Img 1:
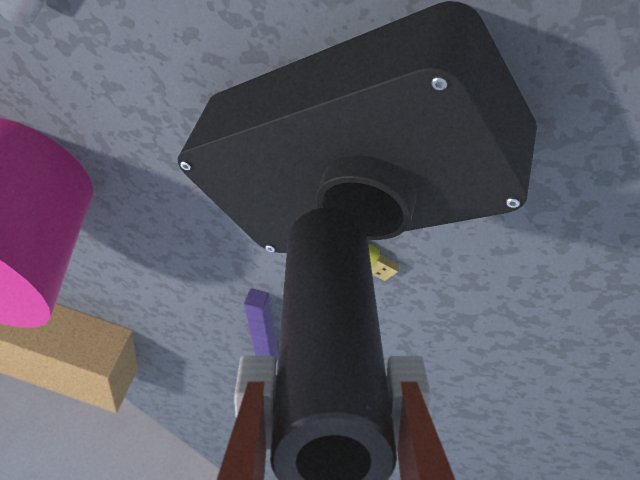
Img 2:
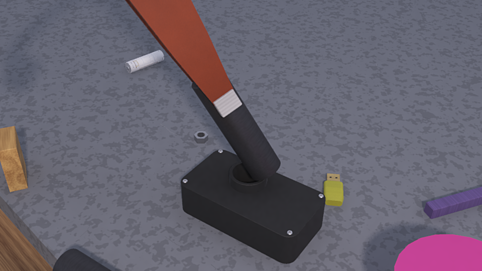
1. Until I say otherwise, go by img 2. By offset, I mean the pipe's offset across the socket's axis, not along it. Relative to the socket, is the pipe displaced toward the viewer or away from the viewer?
Toward the viewer

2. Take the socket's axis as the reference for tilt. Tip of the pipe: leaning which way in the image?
Right

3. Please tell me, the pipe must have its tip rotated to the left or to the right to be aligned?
To the left.

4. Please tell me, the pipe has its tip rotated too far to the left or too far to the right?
Too far to the right.

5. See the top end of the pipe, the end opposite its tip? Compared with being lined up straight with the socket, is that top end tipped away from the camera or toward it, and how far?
Away from the camera, 4.2 degrees.

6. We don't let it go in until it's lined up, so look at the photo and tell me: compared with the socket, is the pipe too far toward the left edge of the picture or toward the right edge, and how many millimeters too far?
Toward the right edge, 14.7 mm
